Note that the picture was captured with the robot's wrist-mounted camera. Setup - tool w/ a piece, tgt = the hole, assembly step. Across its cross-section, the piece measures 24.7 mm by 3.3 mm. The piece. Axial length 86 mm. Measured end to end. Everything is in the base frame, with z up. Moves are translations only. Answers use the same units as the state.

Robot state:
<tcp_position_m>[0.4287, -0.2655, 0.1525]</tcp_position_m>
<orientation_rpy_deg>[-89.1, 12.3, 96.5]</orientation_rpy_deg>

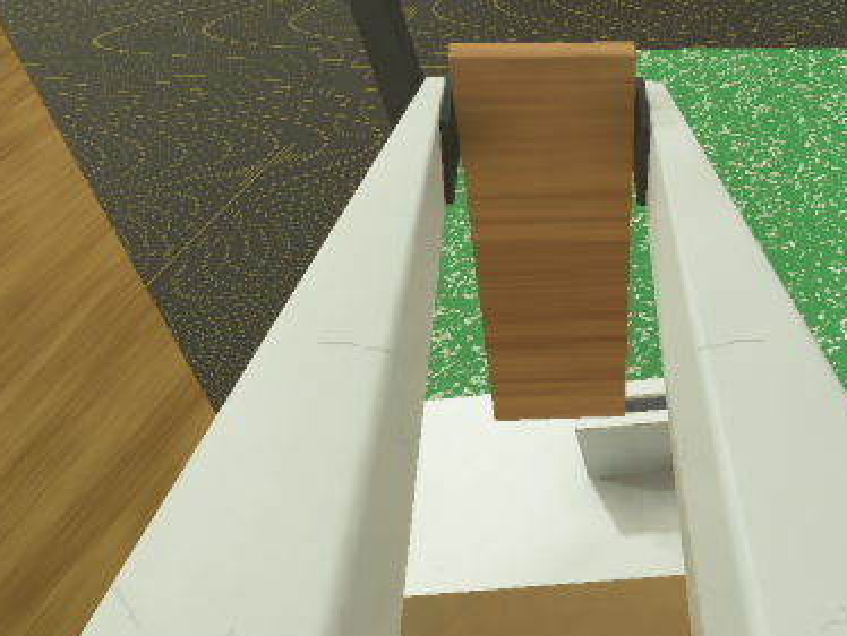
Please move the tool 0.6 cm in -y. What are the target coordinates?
[0.4287, -0.2715, 0.1525]
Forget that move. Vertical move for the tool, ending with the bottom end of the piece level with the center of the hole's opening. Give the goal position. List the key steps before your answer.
Now at [0.4287, -0.2655, 0.1525]
Move by [0.0000, 0.0000, -0.0106]
x: 0.4287 + 0.0000 = 0.4287
y: -0.2655 + 0.0000 = -0.2655
z: 0.1525 - 0.0106 = 0.1419
=> [0.4287, -0.2655, 0.1419]
